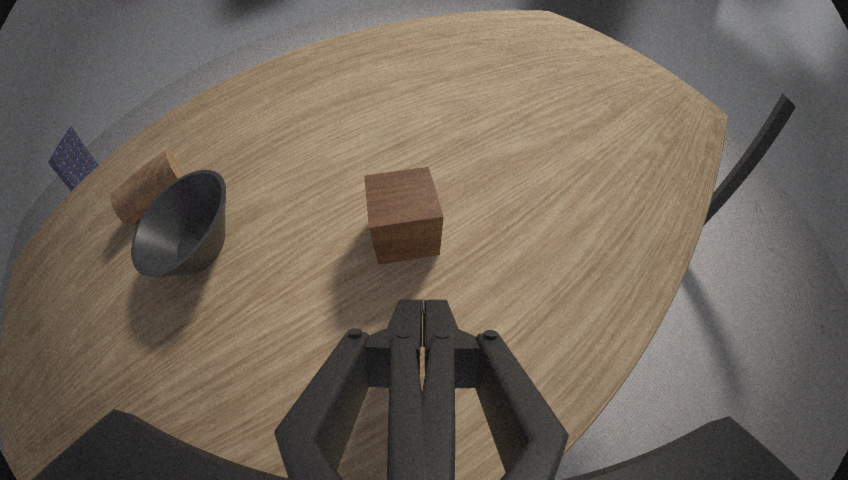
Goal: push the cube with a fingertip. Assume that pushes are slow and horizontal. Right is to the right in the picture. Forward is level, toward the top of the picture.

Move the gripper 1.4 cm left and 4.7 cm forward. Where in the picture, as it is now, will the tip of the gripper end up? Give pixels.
[395, 228]

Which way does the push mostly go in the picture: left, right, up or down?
up

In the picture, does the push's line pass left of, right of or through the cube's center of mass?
Left of it

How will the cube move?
It slides, and turns clockwise by about 10° (seen from above).

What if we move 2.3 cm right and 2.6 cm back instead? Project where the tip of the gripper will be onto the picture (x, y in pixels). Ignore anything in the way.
[478, 373]

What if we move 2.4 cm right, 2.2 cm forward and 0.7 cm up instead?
[475, 265]
